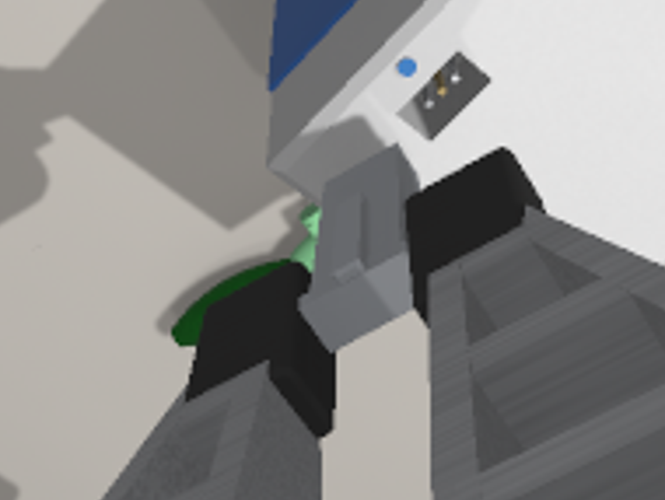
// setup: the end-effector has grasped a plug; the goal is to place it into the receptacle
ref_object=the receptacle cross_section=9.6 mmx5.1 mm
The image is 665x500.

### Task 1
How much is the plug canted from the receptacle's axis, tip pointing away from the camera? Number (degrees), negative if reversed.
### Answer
+6
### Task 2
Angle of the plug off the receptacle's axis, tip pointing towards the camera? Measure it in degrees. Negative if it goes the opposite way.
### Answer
-6
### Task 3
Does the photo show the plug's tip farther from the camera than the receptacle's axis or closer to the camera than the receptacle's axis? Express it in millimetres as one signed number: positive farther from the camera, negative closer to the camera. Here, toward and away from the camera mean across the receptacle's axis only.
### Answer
+6.7
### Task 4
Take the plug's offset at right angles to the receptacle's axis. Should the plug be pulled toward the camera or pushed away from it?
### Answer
pulled
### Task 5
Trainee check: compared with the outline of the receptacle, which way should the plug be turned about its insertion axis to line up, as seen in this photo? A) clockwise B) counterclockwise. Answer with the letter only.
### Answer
B
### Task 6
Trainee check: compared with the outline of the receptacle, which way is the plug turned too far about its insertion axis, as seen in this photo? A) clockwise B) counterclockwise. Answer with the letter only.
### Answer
A
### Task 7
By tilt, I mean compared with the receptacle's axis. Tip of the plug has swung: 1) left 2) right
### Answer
2
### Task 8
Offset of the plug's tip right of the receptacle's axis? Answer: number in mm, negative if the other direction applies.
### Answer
-9.1
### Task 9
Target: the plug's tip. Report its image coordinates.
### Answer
[371, 178]
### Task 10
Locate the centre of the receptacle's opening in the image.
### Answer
[444, 97]
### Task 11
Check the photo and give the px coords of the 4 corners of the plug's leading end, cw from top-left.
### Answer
[324, 182], [396, 141], [418, 175], [346, 215]
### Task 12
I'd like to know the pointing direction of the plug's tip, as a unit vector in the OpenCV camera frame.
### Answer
[0.00, -0.34, 0.94]
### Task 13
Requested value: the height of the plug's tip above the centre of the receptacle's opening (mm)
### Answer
2.6
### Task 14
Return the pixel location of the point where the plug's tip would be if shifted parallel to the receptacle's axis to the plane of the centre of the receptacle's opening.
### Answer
[370, 167]
